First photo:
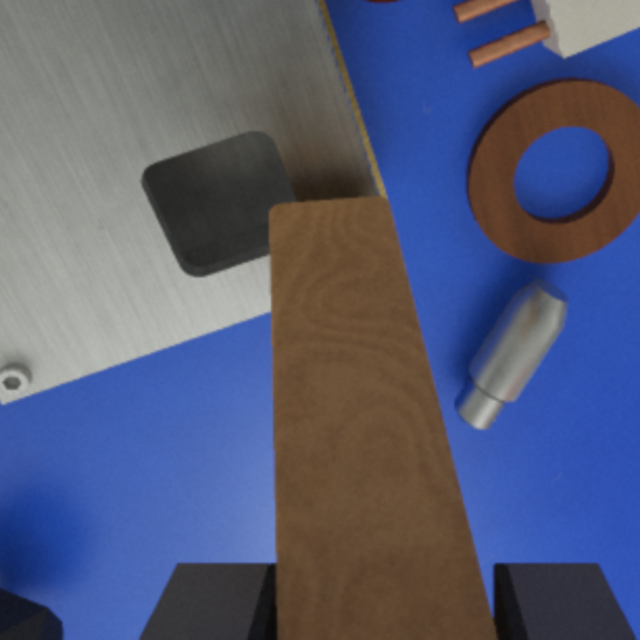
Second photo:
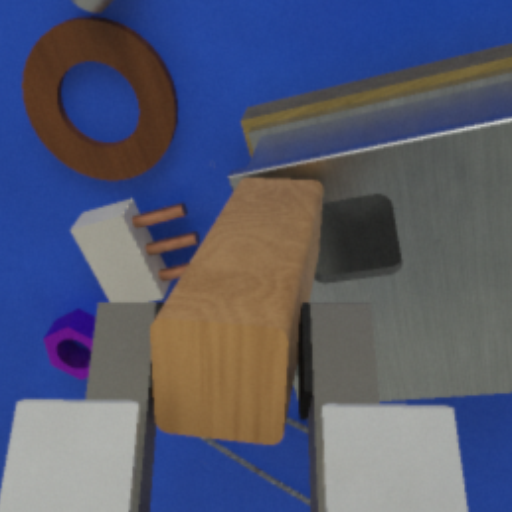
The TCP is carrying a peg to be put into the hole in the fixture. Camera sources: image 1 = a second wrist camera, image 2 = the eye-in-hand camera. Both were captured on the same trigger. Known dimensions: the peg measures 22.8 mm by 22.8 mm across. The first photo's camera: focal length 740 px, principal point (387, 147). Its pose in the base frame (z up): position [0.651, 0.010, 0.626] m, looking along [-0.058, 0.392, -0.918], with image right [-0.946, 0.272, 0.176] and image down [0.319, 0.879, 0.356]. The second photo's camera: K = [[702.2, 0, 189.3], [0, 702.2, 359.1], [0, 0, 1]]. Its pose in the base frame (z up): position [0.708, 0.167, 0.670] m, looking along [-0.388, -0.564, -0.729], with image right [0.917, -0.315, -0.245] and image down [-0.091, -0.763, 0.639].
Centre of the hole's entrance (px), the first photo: (226, 206)
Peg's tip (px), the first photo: (331, 246)
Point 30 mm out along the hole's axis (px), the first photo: (221, 289)
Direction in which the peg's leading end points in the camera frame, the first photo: [-0.15, -0.54, 0.83]
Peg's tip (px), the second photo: (278, 220)
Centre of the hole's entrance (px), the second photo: (349, 241)
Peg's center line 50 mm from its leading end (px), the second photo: (251, 292)
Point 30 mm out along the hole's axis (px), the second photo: (340, 303)
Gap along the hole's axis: 0.0054 m
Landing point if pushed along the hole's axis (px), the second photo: (281, 210)
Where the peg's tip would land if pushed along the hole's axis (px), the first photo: (328, 234)
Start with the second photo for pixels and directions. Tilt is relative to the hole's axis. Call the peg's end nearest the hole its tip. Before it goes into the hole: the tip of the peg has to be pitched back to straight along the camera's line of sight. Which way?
Toward the lens
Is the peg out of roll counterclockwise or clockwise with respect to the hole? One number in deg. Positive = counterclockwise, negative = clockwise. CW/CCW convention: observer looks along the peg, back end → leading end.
-15
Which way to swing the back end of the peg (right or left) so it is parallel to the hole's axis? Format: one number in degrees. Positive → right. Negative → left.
0
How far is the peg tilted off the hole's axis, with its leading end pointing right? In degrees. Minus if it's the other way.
0
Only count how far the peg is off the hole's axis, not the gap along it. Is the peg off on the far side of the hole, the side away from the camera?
No
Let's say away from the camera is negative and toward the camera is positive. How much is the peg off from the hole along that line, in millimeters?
+5.2 mm
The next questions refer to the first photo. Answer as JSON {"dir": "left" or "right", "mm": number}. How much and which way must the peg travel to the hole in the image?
{"dir": "left", "mm": 19.3}
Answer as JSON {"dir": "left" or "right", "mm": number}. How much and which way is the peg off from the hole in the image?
{"dir": "right", "mm": 19.3}
